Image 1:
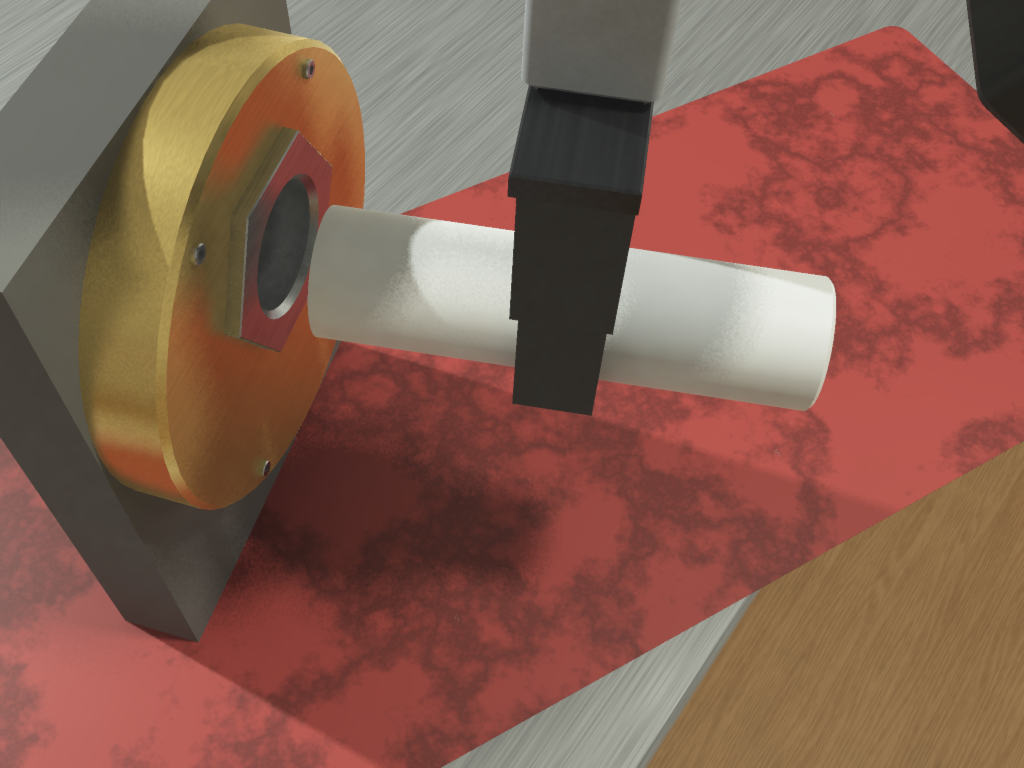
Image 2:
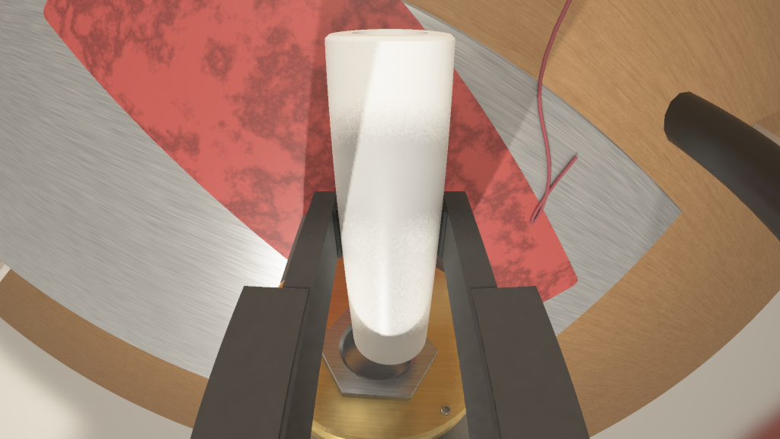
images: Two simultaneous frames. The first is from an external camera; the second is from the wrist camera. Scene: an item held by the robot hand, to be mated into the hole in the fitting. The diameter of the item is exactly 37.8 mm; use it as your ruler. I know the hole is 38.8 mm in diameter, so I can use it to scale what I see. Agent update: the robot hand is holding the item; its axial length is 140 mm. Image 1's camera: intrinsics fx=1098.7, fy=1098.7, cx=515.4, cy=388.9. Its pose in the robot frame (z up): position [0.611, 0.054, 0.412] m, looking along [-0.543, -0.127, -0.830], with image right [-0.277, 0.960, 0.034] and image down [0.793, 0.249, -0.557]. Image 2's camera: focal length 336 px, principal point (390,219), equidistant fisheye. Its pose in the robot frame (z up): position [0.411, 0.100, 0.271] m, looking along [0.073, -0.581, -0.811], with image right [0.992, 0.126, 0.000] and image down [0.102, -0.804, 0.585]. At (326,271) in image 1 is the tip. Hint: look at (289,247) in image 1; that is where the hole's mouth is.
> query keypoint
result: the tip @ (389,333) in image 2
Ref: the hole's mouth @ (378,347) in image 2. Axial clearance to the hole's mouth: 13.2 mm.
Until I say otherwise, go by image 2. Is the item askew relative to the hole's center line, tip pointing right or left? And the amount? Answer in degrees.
Right, 7°
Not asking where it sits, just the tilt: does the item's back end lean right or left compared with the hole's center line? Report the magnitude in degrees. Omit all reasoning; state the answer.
Left, 7°
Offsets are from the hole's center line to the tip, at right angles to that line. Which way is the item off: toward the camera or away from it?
Away from the camera, 1.3 mm.
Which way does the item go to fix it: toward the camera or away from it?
Toward the camera, 1.3 mm.
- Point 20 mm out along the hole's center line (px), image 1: (354,263)
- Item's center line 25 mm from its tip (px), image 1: (412,284)
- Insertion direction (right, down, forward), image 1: [-0.96, -0.25, 0.13]
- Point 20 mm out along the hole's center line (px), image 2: (382,326)
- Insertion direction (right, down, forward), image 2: [-0.13, 0.80, 0.58]
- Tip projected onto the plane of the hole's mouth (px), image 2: (386,347)
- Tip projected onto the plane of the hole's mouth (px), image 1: (283,260)
